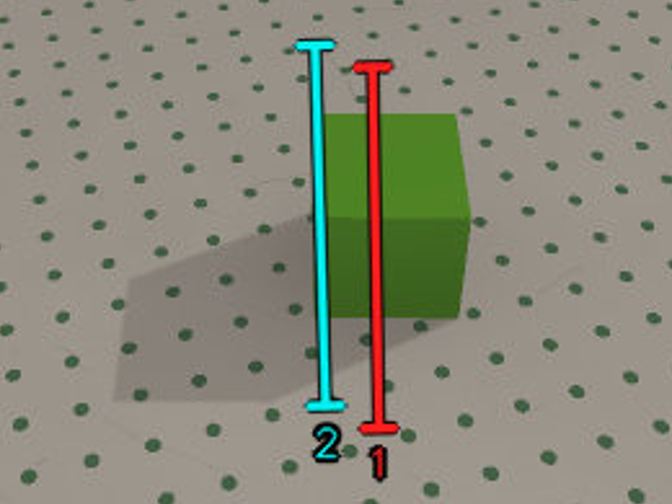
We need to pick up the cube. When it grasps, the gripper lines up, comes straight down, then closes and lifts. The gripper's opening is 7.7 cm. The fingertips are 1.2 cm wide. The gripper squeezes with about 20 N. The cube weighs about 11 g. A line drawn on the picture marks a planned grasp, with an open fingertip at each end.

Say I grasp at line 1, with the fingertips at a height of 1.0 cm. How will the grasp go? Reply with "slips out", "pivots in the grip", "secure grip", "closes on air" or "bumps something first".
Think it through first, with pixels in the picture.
Open fingertips: [378, 428] and [372, 67]
Way in: clear.
The fingers overlap it by 1.3 cm from their tips.
Width at the pads: 2.2 cm
Once gripped, the pads press on it head-on.
Weight: about 11 g
Center of mass: [385, 214], 0.2 cm horizontally from the middle of where it's gripped
The pads can hold that.
Answer: secure grip
